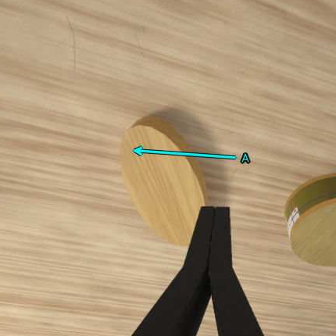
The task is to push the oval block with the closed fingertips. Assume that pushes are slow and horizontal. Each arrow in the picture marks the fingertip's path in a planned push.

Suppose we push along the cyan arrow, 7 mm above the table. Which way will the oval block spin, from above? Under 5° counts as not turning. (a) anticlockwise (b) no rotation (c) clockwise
a
